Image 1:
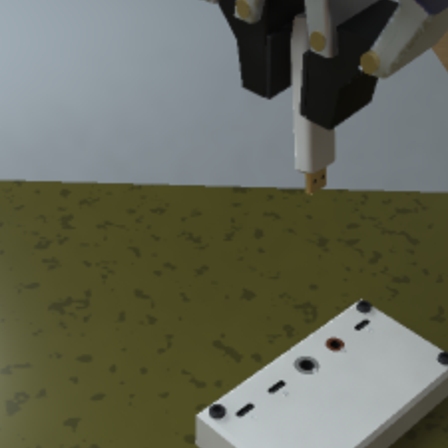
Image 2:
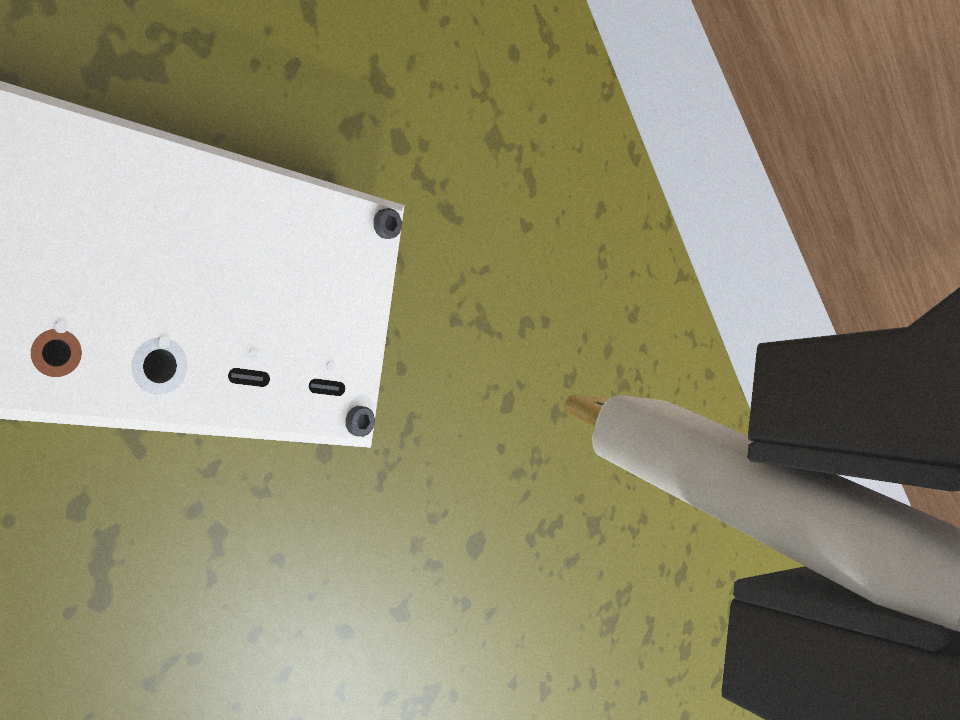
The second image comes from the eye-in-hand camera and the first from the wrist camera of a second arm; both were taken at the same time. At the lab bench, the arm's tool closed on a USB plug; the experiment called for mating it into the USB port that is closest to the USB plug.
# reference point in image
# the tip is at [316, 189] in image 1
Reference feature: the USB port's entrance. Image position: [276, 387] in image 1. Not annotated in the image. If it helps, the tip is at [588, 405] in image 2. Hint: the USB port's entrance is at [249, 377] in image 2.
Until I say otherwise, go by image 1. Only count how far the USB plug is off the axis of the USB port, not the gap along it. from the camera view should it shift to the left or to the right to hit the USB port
to the left
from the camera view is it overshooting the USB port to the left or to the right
to the right
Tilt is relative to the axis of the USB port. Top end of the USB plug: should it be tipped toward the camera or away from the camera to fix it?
toward
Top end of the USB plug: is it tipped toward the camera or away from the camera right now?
away
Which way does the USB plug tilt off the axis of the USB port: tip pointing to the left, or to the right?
right
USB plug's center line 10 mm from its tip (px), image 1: [315, 155]
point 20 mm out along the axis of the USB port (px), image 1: [282, 349]
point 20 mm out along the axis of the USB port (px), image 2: [304, 385]
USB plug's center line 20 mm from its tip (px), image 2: [724, 471]
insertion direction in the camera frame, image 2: [-0.66, -0.05, 0.75]
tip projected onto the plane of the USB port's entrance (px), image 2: [243, 363]
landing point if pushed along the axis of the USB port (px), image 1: [284, 388]
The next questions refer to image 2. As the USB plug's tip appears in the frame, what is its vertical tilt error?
Tip tilted up
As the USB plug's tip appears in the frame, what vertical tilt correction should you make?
Tip tilted down
